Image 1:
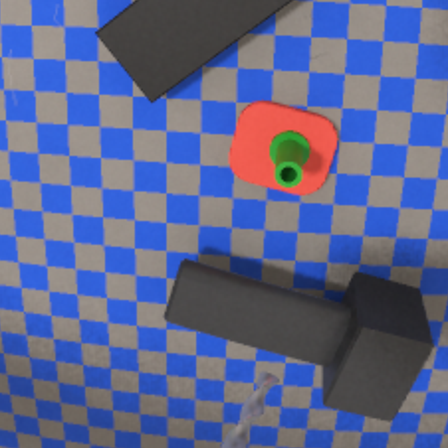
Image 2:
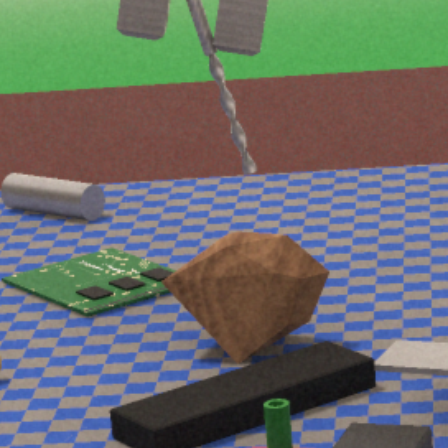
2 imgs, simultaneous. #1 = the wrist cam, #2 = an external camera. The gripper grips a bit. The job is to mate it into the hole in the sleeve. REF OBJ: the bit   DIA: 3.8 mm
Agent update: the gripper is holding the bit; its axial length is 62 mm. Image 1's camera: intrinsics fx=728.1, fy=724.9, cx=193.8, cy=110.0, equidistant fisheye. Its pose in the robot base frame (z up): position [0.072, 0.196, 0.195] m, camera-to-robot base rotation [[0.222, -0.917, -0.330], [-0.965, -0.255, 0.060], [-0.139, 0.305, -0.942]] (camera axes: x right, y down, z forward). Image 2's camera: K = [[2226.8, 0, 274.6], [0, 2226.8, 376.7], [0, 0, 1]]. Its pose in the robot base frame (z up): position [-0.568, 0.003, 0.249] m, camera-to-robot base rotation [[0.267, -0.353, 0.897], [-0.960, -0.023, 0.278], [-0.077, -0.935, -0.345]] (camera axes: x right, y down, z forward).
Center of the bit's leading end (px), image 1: (269, 377)
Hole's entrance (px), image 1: (288, 174)
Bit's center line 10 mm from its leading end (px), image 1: (252, 410)
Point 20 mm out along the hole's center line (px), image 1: (286, 207)
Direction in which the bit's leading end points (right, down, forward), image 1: [0.37, -0.26, 0.89]
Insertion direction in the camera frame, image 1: [0.14, -0.31, 0.94]
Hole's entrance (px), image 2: (276, 403)
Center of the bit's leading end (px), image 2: (250, 172)
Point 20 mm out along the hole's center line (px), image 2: (270, 337)
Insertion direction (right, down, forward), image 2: [0.08, 0.94, 0.35]
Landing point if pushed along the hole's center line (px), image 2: (271, 416)
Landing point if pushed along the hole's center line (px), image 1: (282, 207)
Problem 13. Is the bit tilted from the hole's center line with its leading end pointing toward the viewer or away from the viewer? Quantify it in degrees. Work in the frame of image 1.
1.4° away
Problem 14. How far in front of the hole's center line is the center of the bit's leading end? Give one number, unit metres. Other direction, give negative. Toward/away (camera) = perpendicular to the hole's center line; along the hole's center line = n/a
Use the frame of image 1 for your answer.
-0.0096
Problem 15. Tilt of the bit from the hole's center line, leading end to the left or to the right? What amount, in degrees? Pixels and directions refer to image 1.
13.4° right
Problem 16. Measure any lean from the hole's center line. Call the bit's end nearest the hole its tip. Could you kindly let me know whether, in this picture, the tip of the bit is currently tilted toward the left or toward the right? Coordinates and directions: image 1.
The tip is tilted toward the right.
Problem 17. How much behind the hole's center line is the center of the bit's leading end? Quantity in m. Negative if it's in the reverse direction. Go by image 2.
-0.0095
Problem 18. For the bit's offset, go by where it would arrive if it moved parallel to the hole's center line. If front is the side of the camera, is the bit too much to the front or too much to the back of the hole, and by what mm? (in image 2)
Too much to the front, 9.5 mm.
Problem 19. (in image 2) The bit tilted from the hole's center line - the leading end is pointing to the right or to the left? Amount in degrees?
13.3° right
